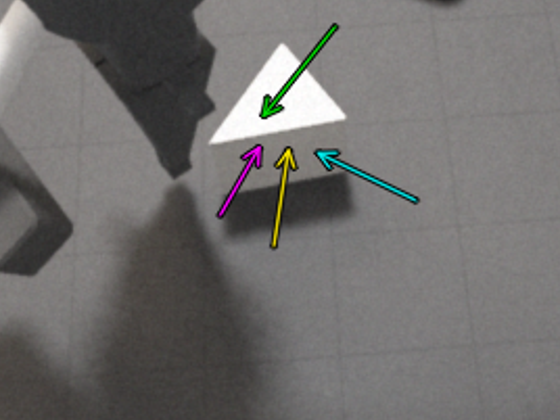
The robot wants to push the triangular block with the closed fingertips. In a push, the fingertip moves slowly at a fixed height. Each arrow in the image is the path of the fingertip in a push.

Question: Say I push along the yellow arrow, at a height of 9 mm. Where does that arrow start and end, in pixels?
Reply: From [273, 246] to [288, 150]

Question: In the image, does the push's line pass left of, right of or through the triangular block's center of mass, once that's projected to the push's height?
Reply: Through it

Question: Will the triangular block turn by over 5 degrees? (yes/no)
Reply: no
